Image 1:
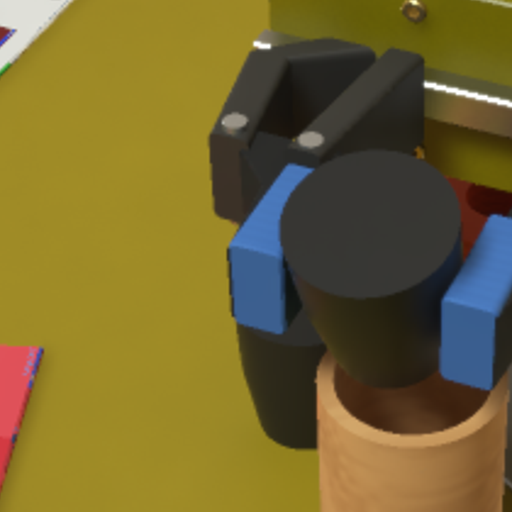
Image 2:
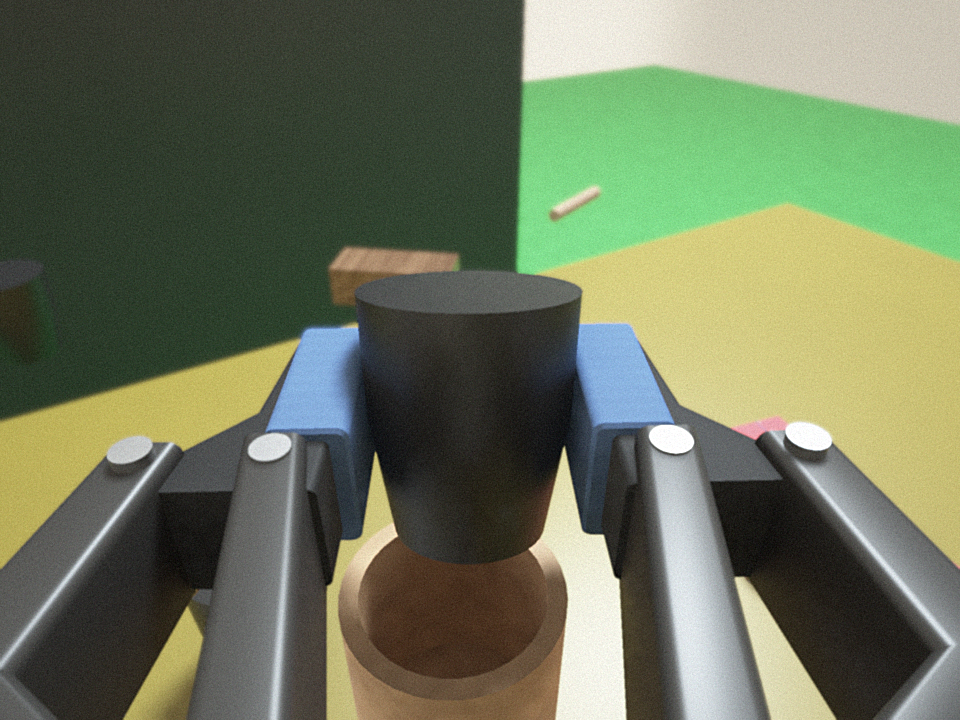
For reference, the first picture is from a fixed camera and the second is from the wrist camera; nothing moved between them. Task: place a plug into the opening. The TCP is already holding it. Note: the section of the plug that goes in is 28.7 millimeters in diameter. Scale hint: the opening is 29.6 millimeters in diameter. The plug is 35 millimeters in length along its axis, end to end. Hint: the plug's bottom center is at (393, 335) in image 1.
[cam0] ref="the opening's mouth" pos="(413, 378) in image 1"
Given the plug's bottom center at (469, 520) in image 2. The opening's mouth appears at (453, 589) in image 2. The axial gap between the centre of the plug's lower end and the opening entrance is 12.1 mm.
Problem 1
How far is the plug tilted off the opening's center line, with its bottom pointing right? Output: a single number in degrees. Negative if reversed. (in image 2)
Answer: -0.9

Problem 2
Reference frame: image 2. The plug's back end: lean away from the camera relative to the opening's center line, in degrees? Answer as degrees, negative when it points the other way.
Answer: 16.0

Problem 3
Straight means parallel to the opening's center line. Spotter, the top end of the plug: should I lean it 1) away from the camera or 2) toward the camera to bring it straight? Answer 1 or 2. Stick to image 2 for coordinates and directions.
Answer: 2

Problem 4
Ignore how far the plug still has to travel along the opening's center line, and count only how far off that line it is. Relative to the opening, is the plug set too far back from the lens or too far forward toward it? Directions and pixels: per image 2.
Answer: Too far back from the lens, 2.8 mm.

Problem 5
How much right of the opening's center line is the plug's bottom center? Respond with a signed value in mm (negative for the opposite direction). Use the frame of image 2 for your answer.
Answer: 2.8
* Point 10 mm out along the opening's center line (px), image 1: (413, 338)
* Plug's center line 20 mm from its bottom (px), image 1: (380, 273)
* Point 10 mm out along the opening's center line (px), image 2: (451, 545)
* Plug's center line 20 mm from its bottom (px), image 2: (469, 395)
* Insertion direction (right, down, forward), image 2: [0.01, 0.84, 0.54]
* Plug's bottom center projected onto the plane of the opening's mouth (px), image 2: (470, 574)
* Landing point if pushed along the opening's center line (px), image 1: (393, 384)

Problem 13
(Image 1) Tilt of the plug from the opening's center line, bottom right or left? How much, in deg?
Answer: 6.3° right

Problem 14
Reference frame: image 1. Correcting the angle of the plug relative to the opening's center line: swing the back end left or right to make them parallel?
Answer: Right
